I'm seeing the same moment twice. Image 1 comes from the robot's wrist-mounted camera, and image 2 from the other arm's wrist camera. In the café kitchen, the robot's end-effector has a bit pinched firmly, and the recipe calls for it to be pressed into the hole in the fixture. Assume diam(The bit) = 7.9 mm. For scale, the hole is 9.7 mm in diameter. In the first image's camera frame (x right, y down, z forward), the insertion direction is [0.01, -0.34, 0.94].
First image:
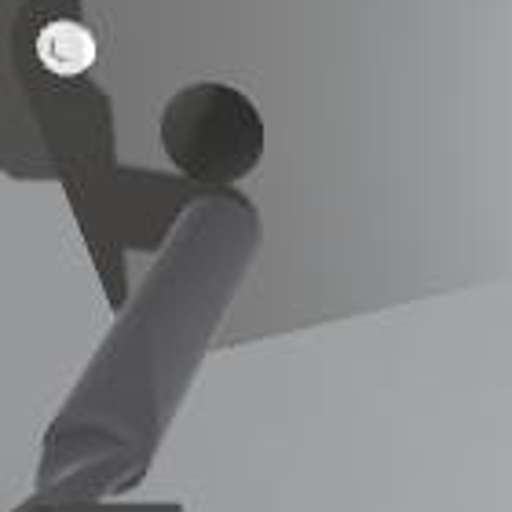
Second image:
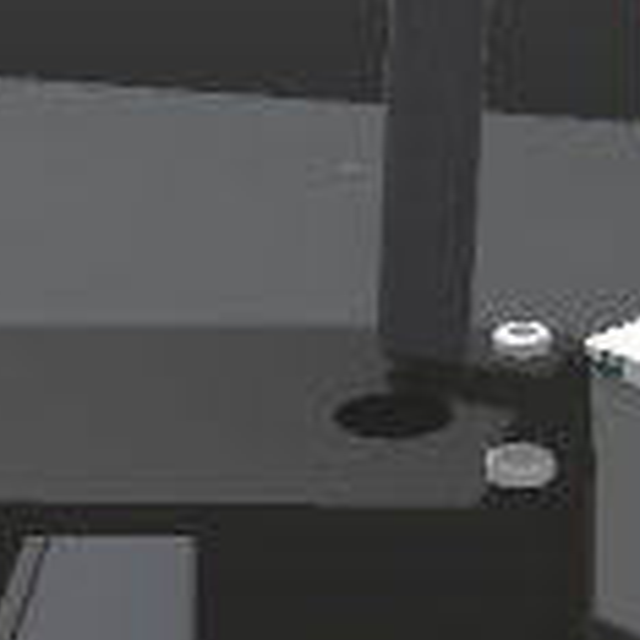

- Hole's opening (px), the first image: [212, 133]
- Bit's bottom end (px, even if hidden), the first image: [222, 229]
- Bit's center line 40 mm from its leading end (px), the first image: [82, 477]
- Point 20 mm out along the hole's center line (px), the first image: [146, 191]
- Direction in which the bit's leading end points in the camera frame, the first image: [0.02, -0.50, 0.86]
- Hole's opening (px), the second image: [394, 414]
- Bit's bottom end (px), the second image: [422, 357]
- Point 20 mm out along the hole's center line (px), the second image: [387, 168]
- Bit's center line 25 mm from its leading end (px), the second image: [436, 51]
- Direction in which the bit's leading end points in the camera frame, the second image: [-0.03, 0.98, 0.19]
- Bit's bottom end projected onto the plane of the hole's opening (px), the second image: [423, 374]
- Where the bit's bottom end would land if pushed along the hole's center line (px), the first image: [226, 225]
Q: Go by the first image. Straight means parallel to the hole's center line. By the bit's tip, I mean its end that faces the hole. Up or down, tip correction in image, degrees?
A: Down 10.1°
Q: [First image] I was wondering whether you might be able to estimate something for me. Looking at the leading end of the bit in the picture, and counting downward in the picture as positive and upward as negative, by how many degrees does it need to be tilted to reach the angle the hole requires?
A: +10.1°
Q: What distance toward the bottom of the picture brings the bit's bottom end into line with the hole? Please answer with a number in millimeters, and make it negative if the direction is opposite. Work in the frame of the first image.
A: -8.8
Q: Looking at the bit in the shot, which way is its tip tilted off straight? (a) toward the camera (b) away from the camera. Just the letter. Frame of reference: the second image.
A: a
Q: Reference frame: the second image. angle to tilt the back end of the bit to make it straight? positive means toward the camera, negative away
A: +9.3°
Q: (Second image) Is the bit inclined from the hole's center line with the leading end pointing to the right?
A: No
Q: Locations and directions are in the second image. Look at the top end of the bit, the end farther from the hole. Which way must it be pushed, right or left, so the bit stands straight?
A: Left
